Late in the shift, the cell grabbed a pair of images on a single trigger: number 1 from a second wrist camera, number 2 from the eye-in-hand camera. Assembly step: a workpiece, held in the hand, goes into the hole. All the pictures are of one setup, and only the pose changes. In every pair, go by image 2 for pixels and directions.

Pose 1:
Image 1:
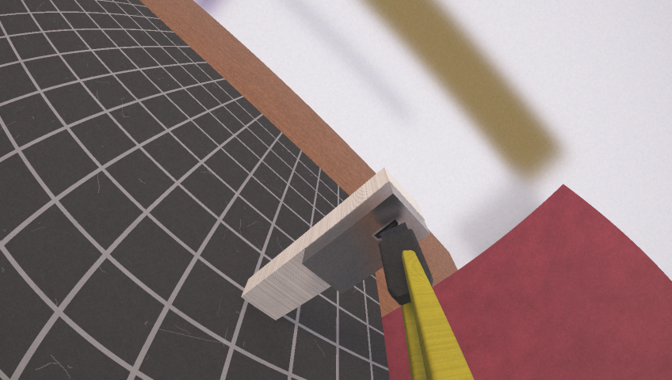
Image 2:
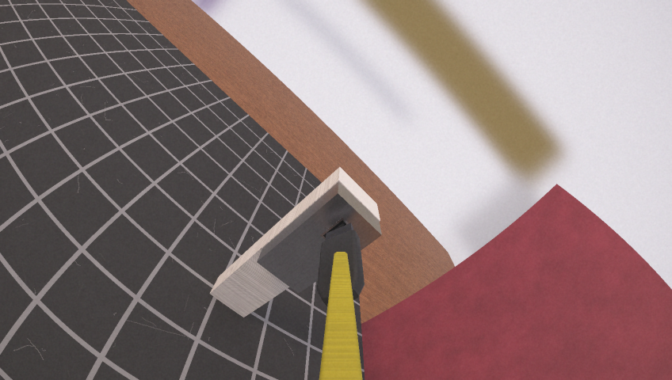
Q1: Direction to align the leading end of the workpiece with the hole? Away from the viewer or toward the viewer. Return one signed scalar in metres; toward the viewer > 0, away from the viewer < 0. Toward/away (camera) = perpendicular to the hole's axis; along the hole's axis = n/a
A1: -0.0037

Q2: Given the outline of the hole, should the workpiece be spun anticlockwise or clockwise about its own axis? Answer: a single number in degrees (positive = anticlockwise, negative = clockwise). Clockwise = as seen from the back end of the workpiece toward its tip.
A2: 17

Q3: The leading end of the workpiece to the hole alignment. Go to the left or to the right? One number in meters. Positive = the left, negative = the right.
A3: 0.0024

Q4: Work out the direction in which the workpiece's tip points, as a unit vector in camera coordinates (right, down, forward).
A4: [0.01, -0.40, 0.91]

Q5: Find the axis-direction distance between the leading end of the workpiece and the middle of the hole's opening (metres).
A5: 0.0058 m

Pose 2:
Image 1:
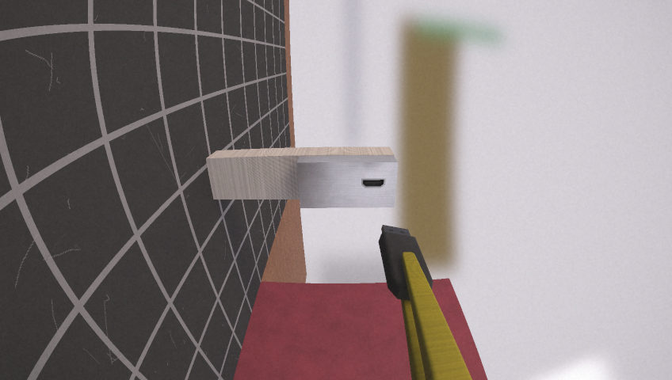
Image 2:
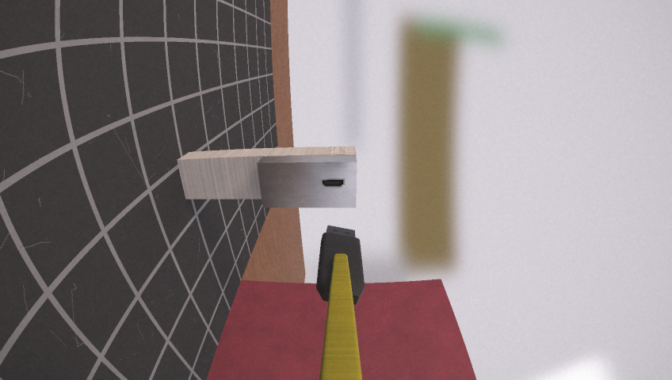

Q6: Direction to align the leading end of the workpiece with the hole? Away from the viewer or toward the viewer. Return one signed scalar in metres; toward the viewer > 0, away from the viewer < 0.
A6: 0.0028

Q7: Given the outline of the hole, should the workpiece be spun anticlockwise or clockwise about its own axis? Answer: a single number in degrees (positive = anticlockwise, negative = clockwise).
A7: 13

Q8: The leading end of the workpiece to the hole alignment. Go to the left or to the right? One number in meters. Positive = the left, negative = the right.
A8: 0.0050

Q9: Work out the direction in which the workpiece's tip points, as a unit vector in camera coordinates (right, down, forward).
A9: [0.01, -0.40, 0.91]

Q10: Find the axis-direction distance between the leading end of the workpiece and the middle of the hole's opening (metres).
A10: 0.0552 m

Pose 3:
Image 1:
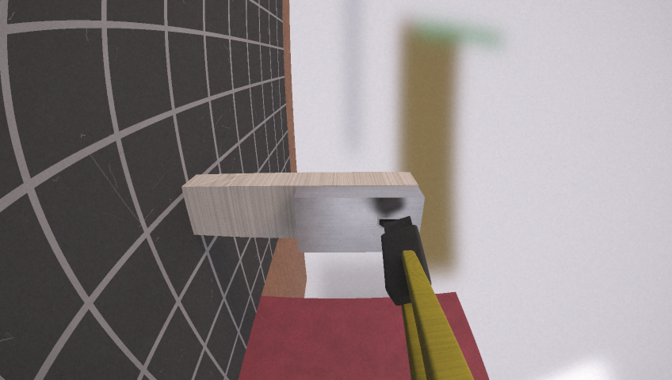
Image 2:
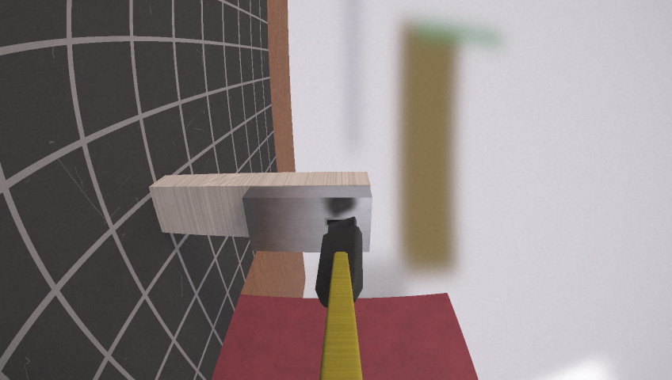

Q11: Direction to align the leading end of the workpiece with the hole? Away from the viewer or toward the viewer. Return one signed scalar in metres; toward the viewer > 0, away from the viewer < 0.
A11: -0.0043

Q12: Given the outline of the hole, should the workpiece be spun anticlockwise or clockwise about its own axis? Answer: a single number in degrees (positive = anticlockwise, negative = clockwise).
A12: -23

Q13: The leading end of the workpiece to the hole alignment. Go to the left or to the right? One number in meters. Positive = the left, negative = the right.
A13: 0.0014

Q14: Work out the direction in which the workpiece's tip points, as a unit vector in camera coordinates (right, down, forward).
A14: [0.06, -0.53, 0.84]

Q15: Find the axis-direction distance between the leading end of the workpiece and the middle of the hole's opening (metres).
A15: 0.0068 m
